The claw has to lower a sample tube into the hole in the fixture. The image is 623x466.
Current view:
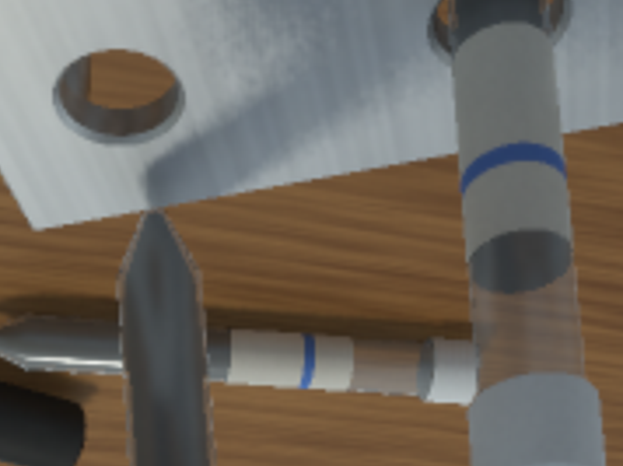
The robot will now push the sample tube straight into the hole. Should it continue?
Not yet. Swing the sample tube's back end 4° left and 3° to the near side, pivoting on its tip. Shift the sample tube 0.3 cm left and 1.4 cm to the near side. Then slide it straight in.
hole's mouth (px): (118, 99)
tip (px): (153, 211)
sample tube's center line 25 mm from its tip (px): (170, 435)
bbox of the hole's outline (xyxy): [59, 55, 178, 141]
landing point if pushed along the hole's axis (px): (153, 202)
